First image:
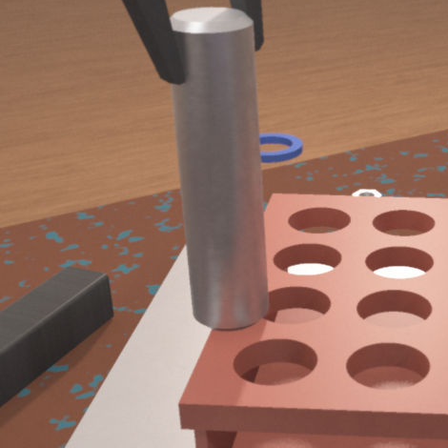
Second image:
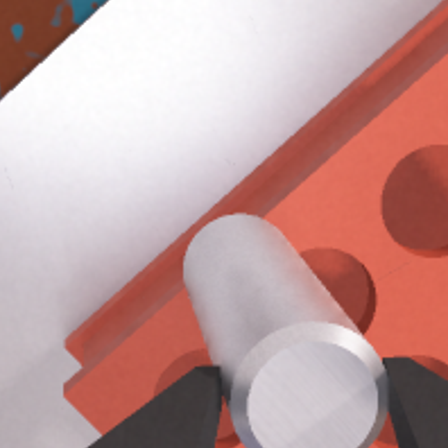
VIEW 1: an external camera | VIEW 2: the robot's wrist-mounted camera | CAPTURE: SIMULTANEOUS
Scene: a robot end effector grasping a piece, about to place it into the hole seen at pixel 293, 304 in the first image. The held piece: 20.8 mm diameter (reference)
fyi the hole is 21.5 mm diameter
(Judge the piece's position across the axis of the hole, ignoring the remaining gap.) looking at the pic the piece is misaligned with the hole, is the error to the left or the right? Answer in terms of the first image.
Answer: to the left
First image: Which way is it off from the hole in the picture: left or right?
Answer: Left
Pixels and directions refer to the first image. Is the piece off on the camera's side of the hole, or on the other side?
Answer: the camera's side
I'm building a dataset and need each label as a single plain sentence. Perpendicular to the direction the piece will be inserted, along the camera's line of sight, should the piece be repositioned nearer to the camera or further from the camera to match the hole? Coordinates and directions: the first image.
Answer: It should be repositioned further from the camera.
